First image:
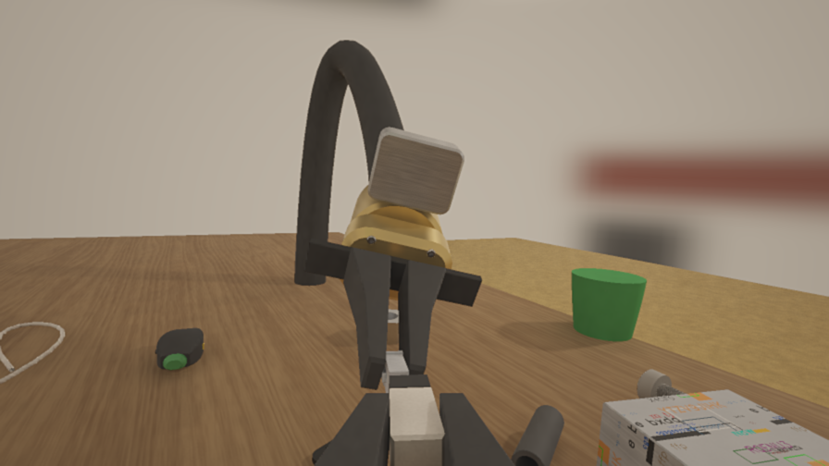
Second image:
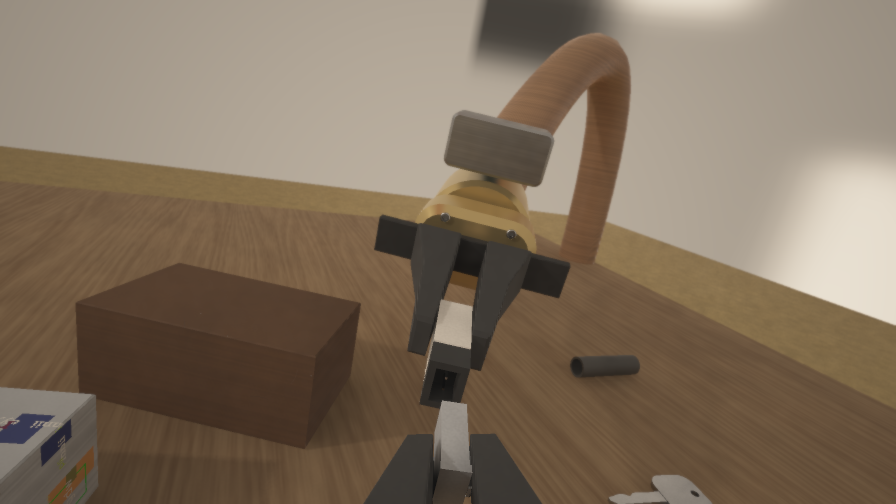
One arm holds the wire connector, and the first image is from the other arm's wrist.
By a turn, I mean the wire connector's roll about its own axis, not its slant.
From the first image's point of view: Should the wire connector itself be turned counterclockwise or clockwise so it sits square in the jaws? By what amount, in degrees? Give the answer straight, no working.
clockwise, 11°
